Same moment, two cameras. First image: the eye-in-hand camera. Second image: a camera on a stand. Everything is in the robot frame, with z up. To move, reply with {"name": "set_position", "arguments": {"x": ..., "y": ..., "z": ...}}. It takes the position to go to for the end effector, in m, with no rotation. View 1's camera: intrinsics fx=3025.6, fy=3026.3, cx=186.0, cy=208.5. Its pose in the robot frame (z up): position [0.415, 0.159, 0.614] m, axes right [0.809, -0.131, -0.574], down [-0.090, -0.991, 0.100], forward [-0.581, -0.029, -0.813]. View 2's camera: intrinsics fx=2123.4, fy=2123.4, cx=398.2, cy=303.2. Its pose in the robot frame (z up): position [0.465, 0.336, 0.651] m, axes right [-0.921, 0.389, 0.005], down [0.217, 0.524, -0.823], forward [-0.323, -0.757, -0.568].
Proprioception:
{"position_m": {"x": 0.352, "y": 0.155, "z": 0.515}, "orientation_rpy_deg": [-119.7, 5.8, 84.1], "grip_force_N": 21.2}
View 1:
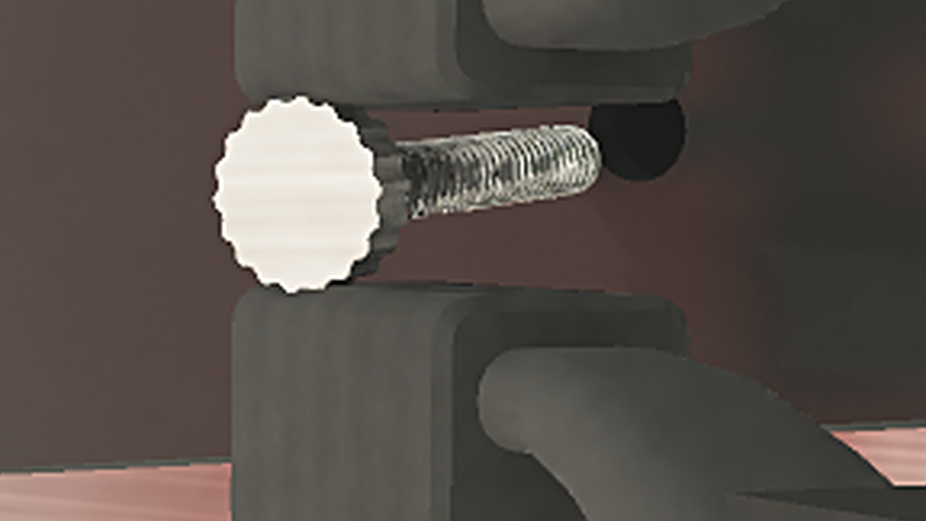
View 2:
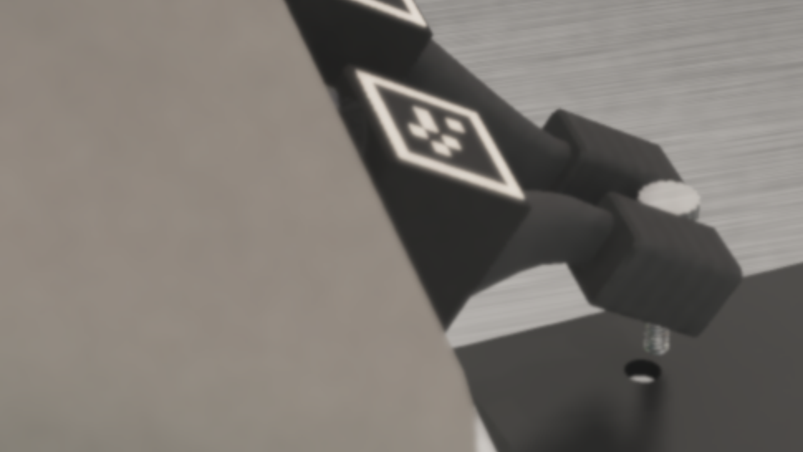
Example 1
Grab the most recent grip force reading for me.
21.2 N

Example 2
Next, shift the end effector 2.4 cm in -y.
{"name": "set_position", "arguments": {"x": 0.352, "y": 0.131, "z": 0.515}}

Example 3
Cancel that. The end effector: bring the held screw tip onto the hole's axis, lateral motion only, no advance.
{"name": "set_position", "arguments": {"x": 0.354, "y": 0.156, "z": 0.515}}
